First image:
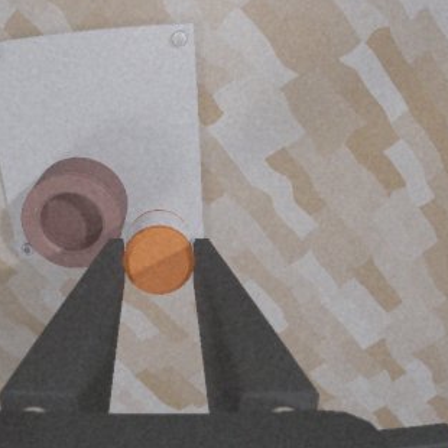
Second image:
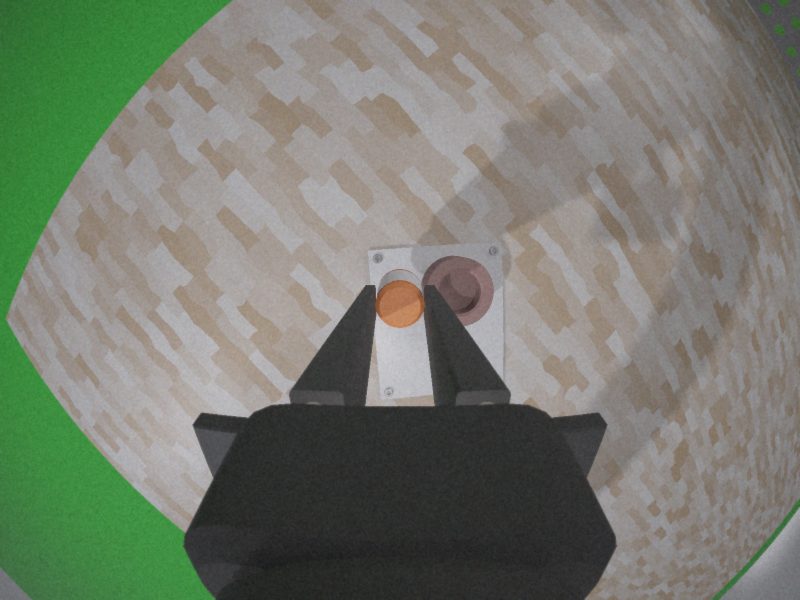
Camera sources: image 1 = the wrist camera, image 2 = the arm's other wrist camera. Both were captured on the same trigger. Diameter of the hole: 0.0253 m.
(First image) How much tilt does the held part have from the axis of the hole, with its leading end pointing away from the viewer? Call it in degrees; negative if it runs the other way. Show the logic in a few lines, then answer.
Leading end at (158, 238)
20 mm back along its center line: (158, 256)
If it were straight, that would be at (155, 265)
The difference has a component of 9.9 px toward the viewer
At about 2.51 px/mm, that's 9.9 / 2.51 = 3.9 mm
Its rear end leans asin(3.9 / 20) = 11° that way, so its leading end points away from the viewer
Final answer: 11
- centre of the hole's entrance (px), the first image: (70, 224)
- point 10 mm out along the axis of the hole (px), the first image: (64, 236)
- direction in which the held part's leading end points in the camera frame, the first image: [0.00, -0.34, 0.94]
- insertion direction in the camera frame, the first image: [0.07, -0.51, 0.86]
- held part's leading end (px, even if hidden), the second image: (400, 288)
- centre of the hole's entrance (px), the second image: (460, 292)
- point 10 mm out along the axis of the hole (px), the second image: (464, 295)
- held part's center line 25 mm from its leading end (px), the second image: (400, 304)
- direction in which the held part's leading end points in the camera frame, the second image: [0.00, -0.34, 0.94]
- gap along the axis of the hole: 4.1 mm
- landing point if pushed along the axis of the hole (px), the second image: (399, 287)
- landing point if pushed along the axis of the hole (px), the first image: (159, 233)
